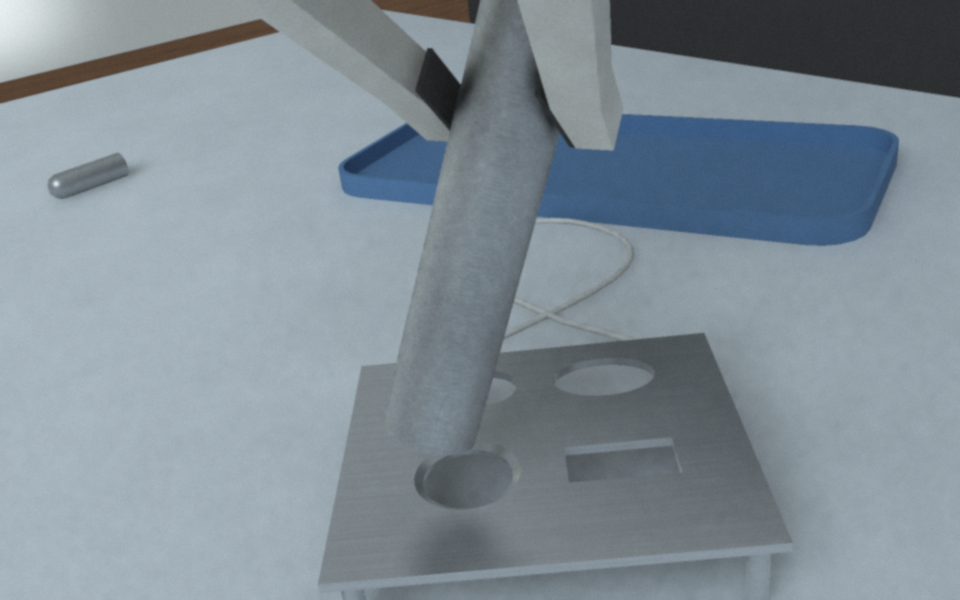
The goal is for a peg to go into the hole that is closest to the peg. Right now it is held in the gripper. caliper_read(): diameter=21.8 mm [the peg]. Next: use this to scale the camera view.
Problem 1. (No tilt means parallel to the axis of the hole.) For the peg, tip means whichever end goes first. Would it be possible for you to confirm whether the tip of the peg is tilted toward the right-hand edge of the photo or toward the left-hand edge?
It is tilted toward the left-hand edge.

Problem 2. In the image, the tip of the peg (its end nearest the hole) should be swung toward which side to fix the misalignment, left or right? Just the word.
right

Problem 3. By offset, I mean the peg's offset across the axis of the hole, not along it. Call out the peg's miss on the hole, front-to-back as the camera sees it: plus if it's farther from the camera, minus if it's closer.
-6 mm

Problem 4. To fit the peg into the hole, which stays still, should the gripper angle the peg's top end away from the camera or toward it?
Angle the top end 5 degrees toward the camera.

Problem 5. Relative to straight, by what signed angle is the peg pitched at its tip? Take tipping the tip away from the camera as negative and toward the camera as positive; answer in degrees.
+5°
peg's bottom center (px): [429, 429]
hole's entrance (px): [467, 473]
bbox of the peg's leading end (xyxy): [382, 405, 475, 455]
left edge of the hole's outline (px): [422, 481]
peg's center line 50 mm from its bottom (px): [481, 224]
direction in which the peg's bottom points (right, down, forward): [-0.24, 0.91, 0.34]
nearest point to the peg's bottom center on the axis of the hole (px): [457, 410]
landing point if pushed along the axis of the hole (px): [440, 493]
